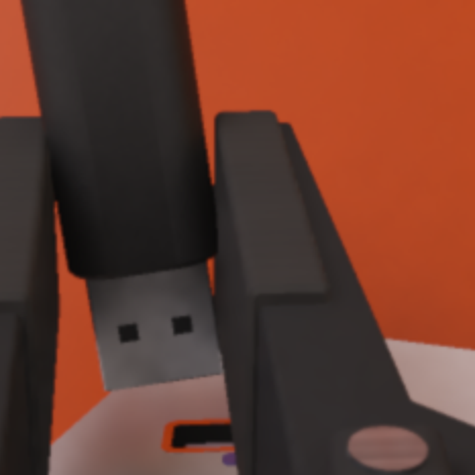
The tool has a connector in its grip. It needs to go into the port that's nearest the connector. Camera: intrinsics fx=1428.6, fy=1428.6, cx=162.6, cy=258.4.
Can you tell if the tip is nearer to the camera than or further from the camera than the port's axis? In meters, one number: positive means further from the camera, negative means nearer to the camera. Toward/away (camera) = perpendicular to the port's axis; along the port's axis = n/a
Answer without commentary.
0.0019
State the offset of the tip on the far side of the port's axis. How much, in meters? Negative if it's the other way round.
0.0019
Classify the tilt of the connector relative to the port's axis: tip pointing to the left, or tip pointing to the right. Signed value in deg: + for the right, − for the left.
4.4
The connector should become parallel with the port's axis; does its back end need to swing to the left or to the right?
Right
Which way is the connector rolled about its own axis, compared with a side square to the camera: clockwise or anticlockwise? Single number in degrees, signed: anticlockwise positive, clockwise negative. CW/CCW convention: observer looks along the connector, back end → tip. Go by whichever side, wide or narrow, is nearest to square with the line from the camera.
-2.0
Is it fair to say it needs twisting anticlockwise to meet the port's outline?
No
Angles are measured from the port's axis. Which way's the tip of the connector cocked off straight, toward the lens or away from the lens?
Toward
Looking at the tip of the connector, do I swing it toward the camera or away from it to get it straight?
Away
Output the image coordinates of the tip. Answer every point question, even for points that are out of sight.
(163, 376)
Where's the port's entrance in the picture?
(234, 434)
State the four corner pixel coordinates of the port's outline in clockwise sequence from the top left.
(173, 425), (296, 421), (297, 445), (170, 448)
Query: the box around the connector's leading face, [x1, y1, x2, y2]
[103, 360, 224, 392]
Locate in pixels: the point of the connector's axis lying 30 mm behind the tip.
(115, 79)
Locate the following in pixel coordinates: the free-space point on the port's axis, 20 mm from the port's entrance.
(222, 248)
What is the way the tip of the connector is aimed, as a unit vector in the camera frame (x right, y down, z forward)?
[0.15, 0.96, 0.25]
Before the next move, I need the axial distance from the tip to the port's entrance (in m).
0.0061 m
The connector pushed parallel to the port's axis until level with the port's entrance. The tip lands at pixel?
(168, 430)
